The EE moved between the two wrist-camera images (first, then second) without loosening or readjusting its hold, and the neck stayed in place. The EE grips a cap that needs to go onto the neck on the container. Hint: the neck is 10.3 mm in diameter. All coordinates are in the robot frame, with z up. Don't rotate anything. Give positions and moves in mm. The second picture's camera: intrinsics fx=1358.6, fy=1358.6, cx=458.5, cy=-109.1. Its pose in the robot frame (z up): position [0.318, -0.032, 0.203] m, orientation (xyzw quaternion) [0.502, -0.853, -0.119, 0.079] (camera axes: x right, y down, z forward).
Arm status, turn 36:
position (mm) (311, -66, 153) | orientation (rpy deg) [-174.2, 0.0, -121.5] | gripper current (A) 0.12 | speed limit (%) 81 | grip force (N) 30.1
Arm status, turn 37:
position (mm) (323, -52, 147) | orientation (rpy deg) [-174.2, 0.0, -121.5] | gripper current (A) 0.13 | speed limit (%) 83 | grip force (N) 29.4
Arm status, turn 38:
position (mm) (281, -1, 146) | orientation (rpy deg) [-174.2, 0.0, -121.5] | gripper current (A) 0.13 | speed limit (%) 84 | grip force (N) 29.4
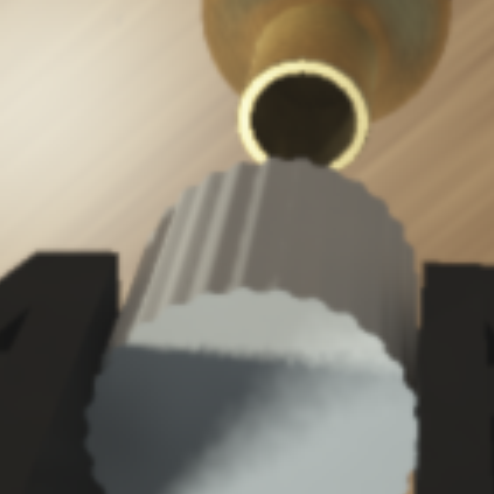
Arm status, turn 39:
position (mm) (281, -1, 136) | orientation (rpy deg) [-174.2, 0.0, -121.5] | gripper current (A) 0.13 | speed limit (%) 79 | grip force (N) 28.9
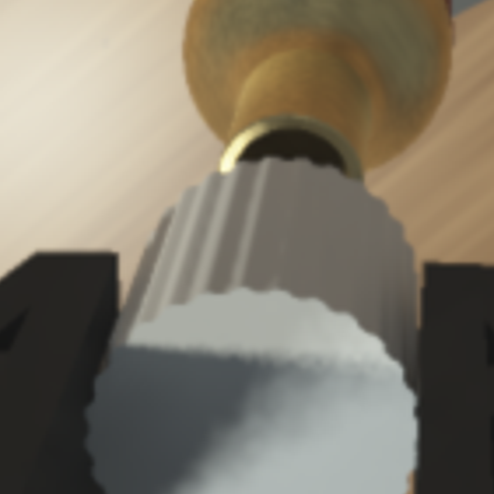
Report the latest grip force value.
28.9 N

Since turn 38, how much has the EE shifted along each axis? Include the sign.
(0, 0, -10)

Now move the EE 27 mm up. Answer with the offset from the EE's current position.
(0, 0, 27)
